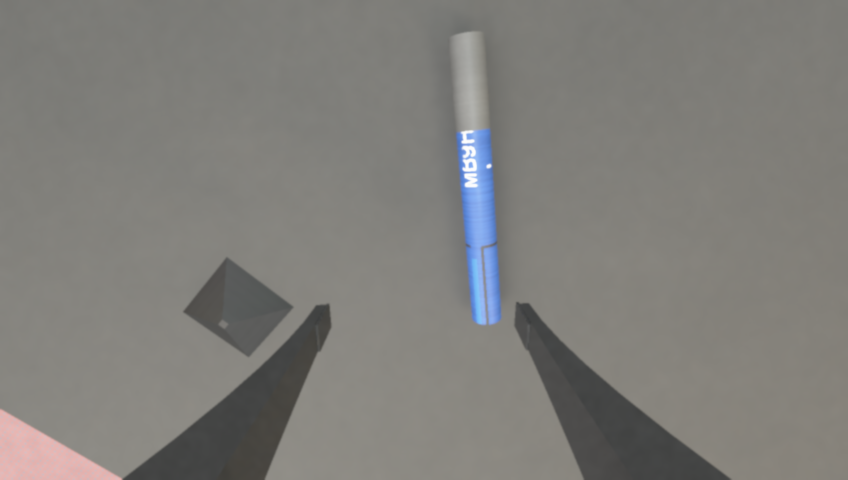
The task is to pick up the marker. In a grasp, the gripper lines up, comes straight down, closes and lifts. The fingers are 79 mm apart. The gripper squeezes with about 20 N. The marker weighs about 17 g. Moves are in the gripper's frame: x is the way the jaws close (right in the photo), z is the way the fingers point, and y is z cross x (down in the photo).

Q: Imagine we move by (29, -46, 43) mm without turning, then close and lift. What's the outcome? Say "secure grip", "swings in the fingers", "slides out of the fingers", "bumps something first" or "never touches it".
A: secure grip
